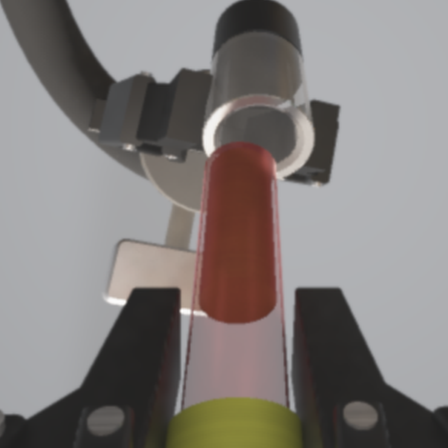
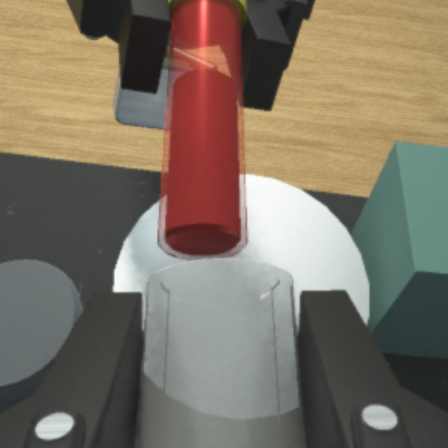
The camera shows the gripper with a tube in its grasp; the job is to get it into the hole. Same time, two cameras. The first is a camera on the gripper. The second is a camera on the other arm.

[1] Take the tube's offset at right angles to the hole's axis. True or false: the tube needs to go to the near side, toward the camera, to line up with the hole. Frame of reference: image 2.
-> False
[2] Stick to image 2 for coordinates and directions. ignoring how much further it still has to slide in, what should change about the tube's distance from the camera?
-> make it farther
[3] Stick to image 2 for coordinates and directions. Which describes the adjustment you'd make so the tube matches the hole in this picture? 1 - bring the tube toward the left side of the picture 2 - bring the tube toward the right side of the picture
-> 2
